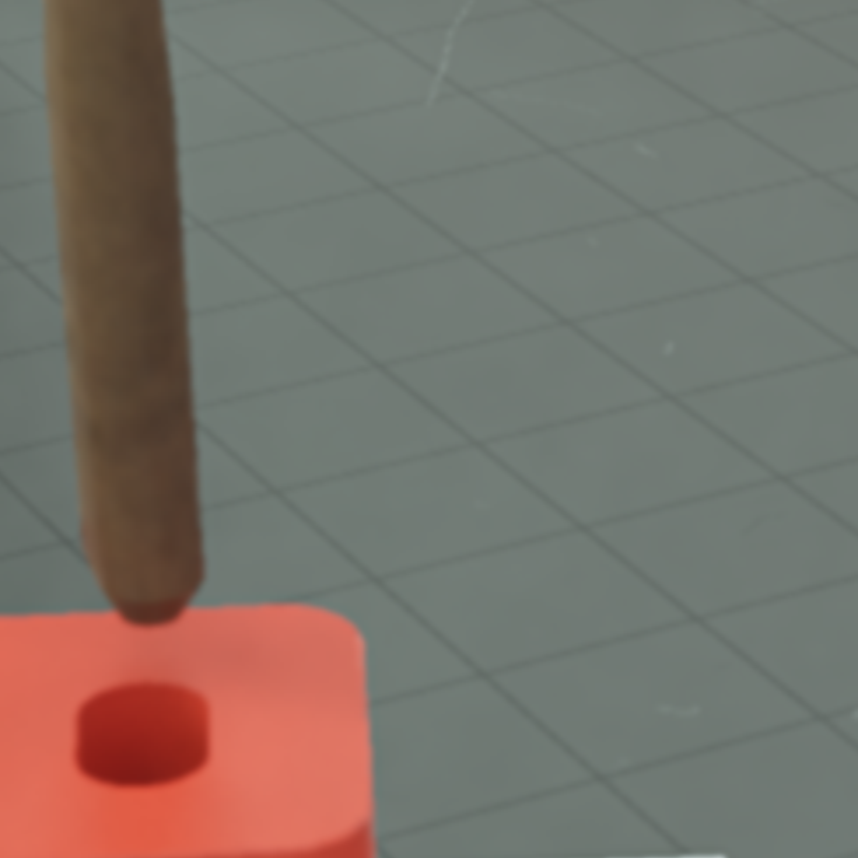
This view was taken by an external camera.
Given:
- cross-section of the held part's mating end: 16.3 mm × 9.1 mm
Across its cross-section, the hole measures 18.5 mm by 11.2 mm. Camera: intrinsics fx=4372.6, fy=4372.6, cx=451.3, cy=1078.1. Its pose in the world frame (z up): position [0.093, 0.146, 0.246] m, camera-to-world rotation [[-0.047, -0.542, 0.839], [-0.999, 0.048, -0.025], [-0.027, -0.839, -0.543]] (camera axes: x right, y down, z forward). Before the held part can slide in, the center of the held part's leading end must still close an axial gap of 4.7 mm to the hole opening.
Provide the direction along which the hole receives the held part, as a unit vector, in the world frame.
[0.00, 0.00, -1.00]

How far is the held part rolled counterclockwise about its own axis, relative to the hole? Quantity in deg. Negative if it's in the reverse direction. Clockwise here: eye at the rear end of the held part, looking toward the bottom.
12

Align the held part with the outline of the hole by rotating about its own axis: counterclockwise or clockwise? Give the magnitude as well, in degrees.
clockwise, 12 deg

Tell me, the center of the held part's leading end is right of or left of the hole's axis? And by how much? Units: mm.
right, 1.1 mm

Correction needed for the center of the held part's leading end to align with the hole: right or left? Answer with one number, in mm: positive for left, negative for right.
1.1

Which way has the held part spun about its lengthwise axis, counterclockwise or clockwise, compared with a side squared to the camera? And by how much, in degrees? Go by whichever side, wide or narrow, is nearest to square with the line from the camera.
counterclockwise, 9 deg

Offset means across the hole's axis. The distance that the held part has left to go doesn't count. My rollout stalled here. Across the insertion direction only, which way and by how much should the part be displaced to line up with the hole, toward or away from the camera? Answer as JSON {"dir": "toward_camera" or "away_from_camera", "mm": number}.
{"dir": "toward_camera", "mm": 14.8}

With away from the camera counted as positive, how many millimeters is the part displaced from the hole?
14.8 mm

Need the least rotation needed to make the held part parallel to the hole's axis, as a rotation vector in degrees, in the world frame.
[0, 0, 0]

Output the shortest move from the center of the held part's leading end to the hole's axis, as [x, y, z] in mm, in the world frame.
[-14.8, 0.4, 0.0]

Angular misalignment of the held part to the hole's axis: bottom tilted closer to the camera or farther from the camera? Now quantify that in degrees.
0 deg

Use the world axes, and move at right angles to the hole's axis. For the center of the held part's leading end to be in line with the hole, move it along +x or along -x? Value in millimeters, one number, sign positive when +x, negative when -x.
-14.8
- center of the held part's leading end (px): (146, 602)
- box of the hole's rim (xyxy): [73, 682, 210, 788]
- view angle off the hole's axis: 62 deg
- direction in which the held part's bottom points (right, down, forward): [0.03, 0.84, 0.54]
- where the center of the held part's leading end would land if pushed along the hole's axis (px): (149, 651)
